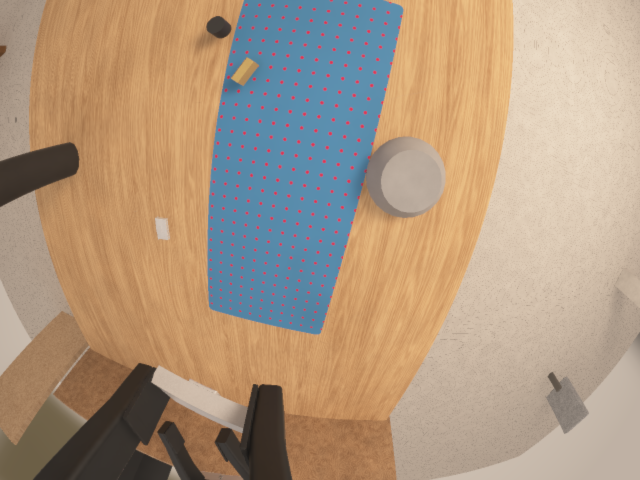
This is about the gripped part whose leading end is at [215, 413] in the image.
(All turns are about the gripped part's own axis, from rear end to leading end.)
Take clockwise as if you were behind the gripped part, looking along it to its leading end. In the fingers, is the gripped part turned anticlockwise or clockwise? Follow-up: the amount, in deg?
clockwise, 15°
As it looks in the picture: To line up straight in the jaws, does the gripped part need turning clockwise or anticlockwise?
anticlockwise
